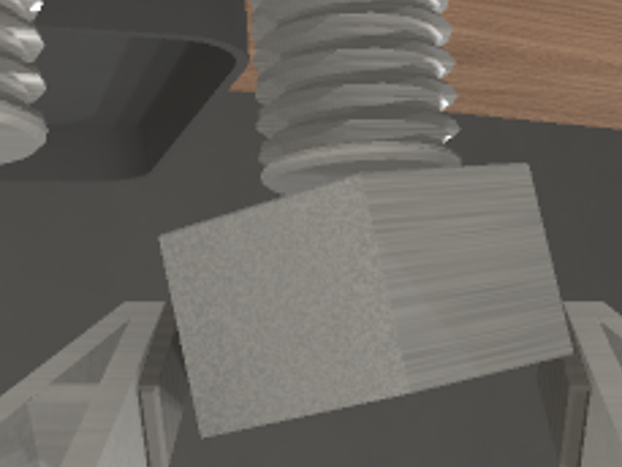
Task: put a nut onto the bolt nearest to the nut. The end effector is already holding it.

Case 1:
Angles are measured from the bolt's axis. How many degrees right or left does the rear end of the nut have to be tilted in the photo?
9° left.
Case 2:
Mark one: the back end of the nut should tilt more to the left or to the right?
left
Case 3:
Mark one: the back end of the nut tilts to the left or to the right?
right
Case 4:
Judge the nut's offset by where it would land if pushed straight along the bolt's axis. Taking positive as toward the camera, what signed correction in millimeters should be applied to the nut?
-4.1 mm
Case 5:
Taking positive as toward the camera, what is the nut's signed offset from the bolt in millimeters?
+4.1 mm
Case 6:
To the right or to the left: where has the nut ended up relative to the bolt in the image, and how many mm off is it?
To the left, 3.0 mm
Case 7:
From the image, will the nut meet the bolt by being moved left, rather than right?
No
